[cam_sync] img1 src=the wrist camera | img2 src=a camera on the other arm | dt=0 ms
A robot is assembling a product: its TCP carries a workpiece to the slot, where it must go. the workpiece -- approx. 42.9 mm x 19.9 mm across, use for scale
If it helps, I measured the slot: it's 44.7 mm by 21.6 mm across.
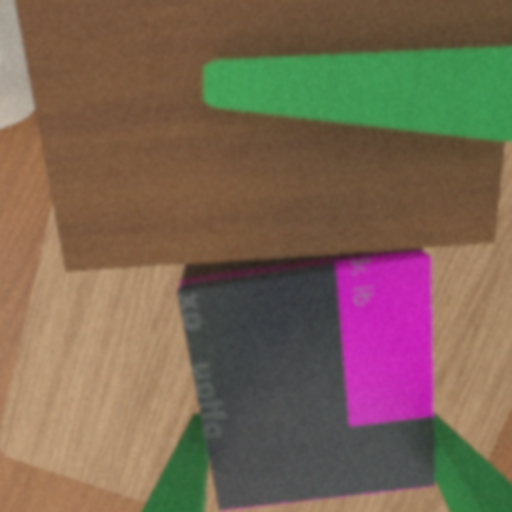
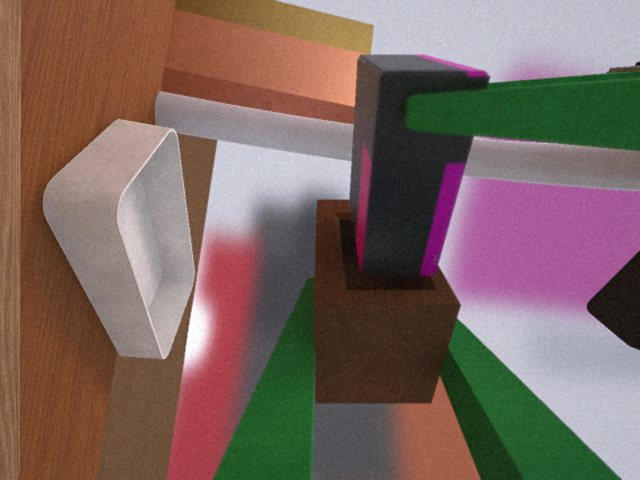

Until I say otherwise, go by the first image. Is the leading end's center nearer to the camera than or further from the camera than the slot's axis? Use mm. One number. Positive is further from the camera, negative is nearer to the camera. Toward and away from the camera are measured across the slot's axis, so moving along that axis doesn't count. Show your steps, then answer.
The first image: leading end at x=295, y=253, slot at x=293, y=231
The second image: leading end at x=384, y=234, slot at x=374, y=243
Let g be the gap along the axis, d the offset away from the first image's camera, and s the offset to the right in the first image
s ≈ 0.3 mm
In the first image it looks 3.9 mm out along the axis: 0.97 g - 0.23 d = 3.9
In the second image it looks 2.7 mm across the axis (right is positive): -0.96 d + 0.28 s = 2.7
Solving: g = 3.4 mm, d = -2.7 mm
Answer: -2.7
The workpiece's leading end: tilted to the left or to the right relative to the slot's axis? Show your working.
Leading end at x=295, y=253
30 mm back along its center line: x=311, y=396
If it were straight, that would be at x=300, y=397
The difference has a component of 11.3 px to the right
At about 4.97 px/mm, that's 11.3 / 4.97 = 2.3 mm
Its rear end leans asin(2.3 / 30) = 4° that way, so its leading end points to the left
Answer: Left
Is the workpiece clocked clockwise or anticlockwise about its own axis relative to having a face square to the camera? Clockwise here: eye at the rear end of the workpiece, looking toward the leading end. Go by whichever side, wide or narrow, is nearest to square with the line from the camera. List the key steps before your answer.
Across its leading end, its midline runs from x=185, y=269 to x=409, y=237
Square to the camera, that would run from x=185, y=267 to x=410, y=239
So it's rolled about 4° clockwise
Answer: Clockwise
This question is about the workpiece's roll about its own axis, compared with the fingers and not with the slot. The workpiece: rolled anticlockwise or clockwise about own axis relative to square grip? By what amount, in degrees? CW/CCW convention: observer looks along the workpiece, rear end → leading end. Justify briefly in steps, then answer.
Across its leading end, its midline runs from x=185, y=269 to x=409, y=237
Square in the fingers, that would run from x=185, y=269 to x=409, y=237
So it's rolled about 0°
Answer: 0°
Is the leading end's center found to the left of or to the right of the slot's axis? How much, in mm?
Right, 0.3 mm
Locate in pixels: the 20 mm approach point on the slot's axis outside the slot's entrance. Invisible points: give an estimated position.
x=296, y=331
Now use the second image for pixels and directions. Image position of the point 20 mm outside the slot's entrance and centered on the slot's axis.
x=380, y=185
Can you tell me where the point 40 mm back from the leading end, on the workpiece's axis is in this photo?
x=403, y=100
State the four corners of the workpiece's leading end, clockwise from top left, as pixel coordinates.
x=351, y=204, x=399, y=204, x=430, y=275, x=363, y=275
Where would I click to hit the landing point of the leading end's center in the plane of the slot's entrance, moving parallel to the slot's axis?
x=383, y=243
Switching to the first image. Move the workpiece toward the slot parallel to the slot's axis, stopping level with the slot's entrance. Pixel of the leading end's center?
x=295, y=235
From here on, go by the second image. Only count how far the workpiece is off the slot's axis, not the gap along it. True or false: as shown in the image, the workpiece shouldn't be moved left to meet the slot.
False
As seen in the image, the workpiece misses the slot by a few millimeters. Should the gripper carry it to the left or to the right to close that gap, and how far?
To the left, 2.7 mm
